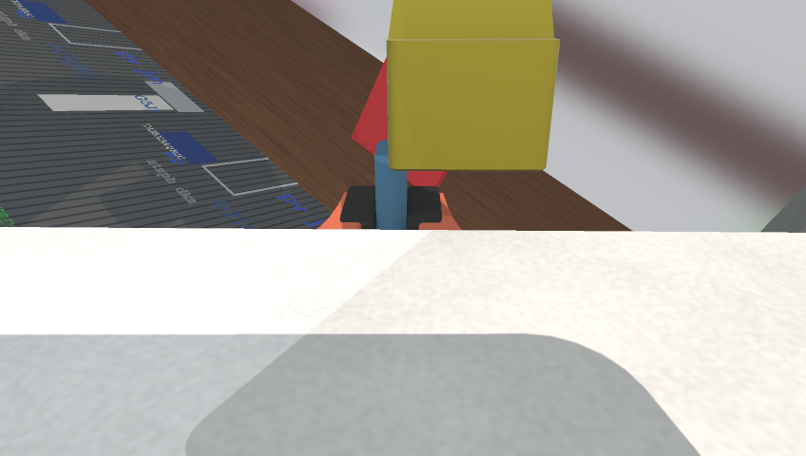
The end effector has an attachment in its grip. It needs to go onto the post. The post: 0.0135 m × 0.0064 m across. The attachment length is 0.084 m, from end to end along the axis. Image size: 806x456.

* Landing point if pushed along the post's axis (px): (454, 232)
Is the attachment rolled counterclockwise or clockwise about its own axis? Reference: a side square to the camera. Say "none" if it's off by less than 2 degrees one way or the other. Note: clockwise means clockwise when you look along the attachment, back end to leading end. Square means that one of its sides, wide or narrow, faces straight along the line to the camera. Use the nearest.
Counterclockwise
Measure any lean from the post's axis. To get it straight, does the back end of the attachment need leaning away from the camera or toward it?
Toward the camera
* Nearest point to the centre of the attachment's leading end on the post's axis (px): (390, 83)
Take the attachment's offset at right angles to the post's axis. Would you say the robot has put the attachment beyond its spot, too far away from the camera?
No
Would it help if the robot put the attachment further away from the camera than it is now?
Yes
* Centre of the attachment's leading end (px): (459, 144)
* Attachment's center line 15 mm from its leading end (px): (464, 24)
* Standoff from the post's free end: 13.7 mm
